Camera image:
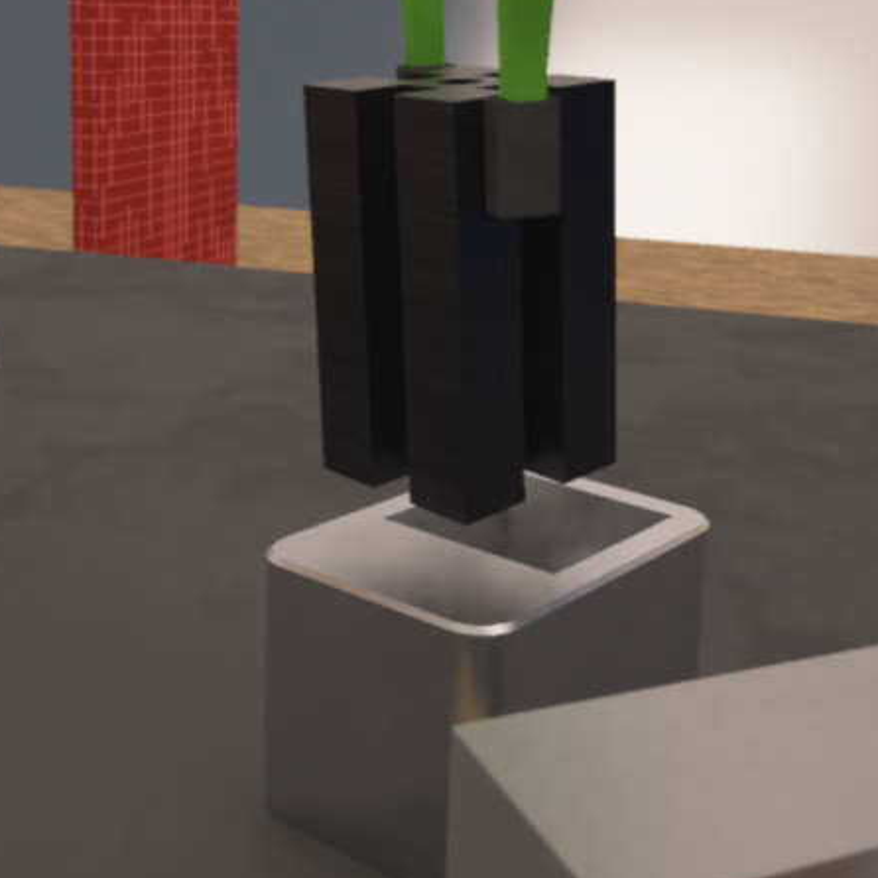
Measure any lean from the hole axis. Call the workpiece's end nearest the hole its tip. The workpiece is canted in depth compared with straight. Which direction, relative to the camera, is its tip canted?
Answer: Away from the camera

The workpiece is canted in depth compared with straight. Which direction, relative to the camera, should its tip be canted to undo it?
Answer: Toward the camera

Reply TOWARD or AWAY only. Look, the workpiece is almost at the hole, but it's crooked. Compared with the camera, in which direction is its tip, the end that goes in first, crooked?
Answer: AWAY

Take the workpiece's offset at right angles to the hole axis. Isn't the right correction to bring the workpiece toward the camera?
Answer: No

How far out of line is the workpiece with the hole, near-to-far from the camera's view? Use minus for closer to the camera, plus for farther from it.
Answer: -7 mm

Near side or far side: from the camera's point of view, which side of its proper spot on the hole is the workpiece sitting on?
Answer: Near side

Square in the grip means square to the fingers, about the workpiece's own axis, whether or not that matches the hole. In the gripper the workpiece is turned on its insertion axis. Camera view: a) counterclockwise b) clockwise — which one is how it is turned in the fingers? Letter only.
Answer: a

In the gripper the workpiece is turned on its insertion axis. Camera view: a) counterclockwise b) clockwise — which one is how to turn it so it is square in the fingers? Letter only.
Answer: b

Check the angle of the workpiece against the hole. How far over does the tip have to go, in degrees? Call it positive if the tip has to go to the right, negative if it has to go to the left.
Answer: -3.5°

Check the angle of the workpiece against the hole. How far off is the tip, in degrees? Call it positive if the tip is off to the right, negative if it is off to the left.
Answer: +3.5°

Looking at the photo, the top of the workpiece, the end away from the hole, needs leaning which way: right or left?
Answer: right

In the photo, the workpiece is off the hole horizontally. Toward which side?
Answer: The left side

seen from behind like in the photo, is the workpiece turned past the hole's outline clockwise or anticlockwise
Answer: clockwise

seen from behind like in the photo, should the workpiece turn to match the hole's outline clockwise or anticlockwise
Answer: anticlockwise

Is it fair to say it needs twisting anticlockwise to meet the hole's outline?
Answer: Yes
